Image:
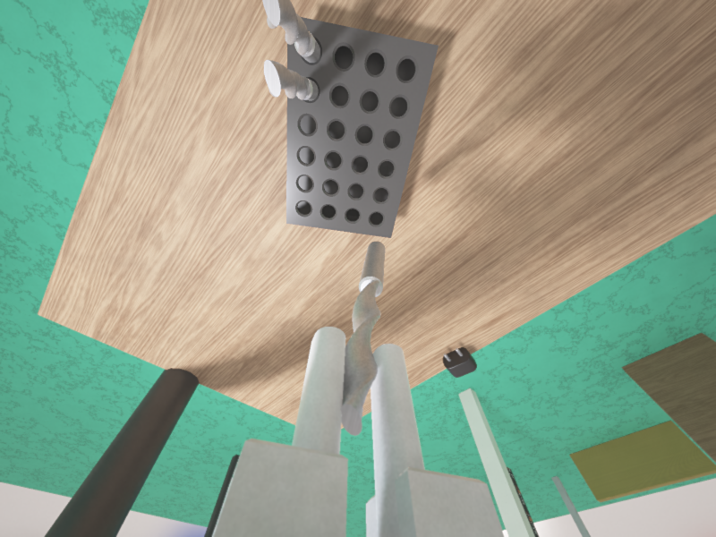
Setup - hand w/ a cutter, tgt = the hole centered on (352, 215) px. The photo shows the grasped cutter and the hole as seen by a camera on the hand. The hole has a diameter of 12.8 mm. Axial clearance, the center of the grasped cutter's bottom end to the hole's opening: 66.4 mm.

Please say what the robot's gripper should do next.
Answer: Tilt the cutter's back end 6 degrees right and 8 degrees farther from the camera, pivoting on its leading end. Move the cutter 17.9 mm left. Then guide it straight in.

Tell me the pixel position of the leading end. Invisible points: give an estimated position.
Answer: (376, 248)

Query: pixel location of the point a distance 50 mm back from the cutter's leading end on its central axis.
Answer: (371, 281)

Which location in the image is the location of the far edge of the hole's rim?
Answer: (353, 222)

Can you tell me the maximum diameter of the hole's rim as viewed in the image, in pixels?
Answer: 14 px

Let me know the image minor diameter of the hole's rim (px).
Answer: 13 px

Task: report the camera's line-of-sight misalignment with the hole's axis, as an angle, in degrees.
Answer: 21 degrees

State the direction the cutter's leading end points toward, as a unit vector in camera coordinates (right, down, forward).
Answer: [0.12, -0.42, 0.90]

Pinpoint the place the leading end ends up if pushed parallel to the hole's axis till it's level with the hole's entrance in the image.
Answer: (371, 215)
